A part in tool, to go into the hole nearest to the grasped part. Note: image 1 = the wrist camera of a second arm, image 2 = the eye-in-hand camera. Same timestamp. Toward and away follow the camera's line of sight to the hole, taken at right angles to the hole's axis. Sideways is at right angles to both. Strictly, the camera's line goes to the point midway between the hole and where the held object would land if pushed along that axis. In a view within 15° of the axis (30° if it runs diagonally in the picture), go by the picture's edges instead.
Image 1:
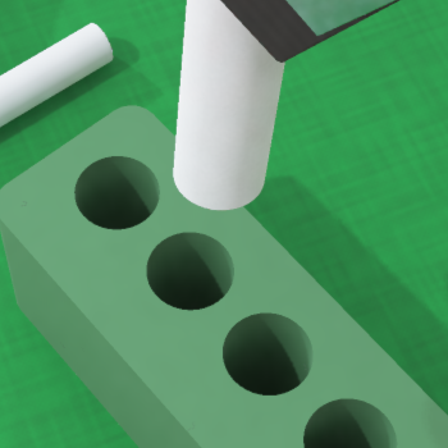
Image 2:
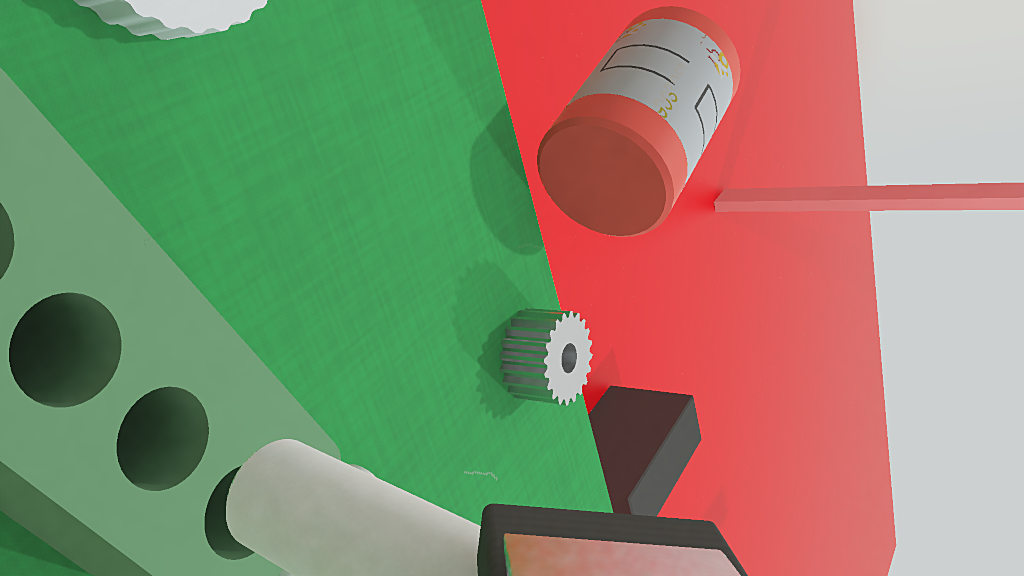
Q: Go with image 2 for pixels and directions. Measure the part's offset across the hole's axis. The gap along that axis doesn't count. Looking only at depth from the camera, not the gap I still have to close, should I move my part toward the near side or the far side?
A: Toward the far side.
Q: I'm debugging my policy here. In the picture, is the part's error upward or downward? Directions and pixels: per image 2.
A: Downward
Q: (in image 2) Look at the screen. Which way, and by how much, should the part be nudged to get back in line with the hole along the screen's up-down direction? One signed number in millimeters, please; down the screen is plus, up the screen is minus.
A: -3.8 mm
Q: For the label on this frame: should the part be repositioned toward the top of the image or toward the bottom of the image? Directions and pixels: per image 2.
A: Top
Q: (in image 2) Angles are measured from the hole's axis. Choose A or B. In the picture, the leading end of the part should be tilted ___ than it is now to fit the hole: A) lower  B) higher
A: A
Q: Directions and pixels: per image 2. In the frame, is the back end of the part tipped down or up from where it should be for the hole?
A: down
